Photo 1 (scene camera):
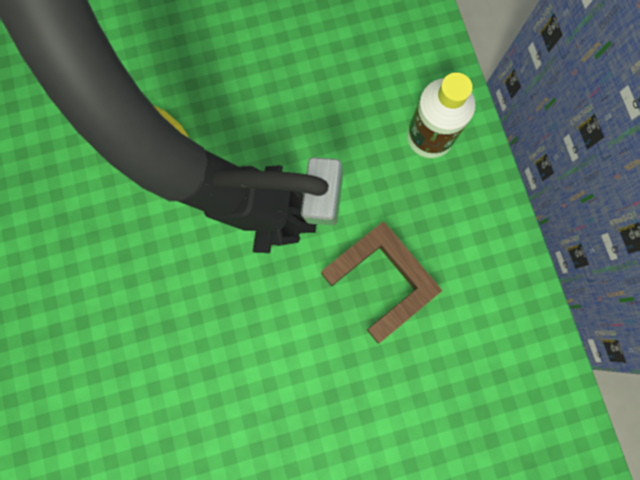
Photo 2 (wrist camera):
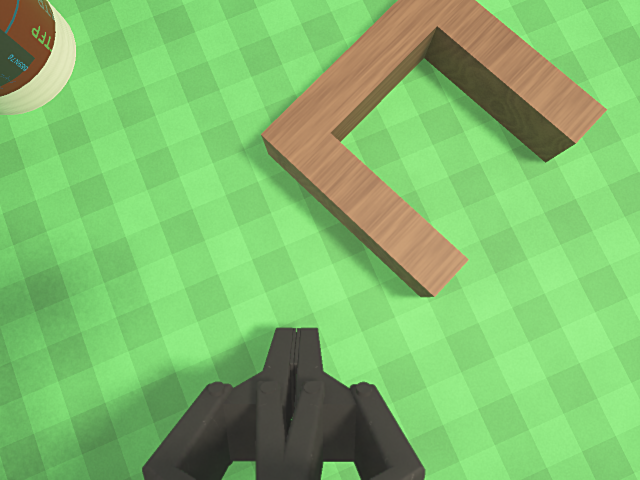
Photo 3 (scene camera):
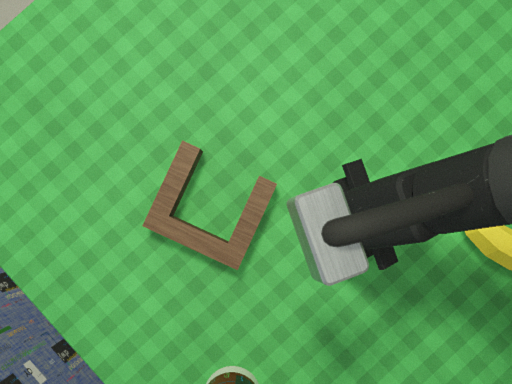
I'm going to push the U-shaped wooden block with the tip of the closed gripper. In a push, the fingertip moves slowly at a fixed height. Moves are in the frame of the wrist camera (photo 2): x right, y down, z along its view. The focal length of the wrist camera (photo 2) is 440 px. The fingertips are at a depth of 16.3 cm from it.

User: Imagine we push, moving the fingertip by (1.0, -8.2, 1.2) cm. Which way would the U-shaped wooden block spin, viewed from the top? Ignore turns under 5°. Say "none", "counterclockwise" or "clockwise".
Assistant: clockwise

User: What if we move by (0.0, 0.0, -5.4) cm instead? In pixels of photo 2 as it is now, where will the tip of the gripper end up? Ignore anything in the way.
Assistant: (286, 410)

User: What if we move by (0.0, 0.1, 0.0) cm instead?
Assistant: (297, 357)

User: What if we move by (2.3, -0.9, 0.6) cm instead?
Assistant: (359, 326)

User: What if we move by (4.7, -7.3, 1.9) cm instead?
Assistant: (413, 164)

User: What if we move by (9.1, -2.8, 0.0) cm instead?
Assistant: (543, 277)
